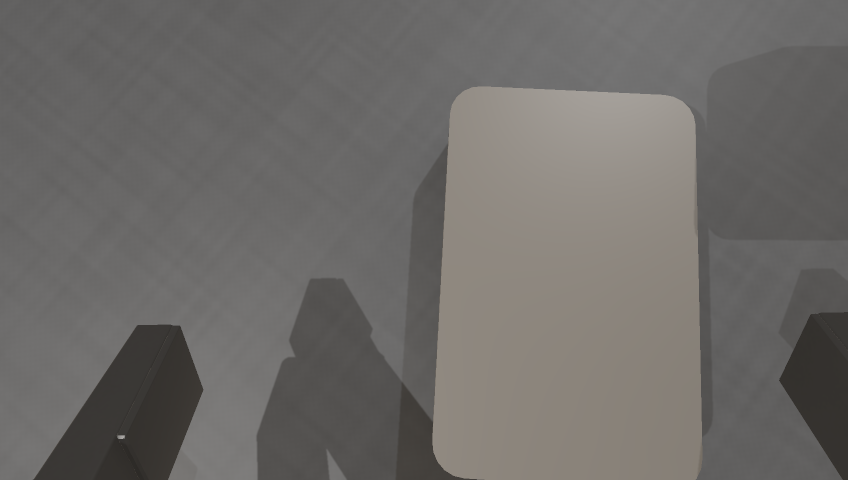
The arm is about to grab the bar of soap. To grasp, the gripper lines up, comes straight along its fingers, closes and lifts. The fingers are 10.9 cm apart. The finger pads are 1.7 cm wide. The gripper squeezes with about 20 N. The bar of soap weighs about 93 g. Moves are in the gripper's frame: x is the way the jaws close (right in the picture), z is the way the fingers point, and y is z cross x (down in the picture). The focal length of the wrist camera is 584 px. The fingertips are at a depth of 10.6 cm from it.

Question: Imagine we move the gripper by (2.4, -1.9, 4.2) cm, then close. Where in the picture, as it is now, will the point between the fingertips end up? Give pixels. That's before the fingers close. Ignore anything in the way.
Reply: (586, 149)

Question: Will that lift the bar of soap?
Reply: Yes.

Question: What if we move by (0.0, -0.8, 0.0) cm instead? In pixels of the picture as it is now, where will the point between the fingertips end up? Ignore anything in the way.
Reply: (492, 321)

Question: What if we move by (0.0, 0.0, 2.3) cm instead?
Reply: (480, 273)
